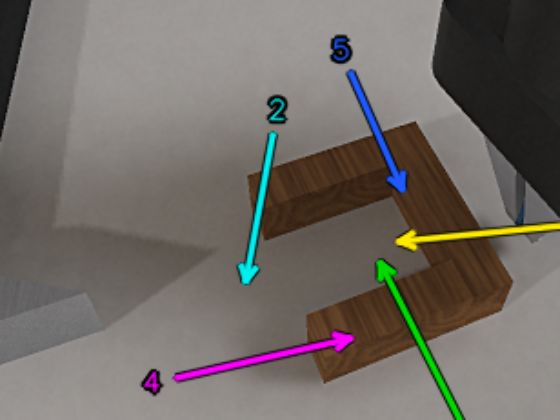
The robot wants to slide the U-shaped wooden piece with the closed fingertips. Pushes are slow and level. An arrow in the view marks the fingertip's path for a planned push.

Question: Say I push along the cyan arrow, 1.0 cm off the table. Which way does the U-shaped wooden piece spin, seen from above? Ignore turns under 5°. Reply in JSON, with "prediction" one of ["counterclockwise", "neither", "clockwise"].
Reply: {"prediction": "counterclockwise"}

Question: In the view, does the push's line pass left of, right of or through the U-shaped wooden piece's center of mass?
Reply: Left of it

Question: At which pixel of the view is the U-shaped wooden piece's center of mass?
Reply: [389, 236]

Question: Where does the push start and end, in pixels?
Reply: From [272, 134] to [245, 281]
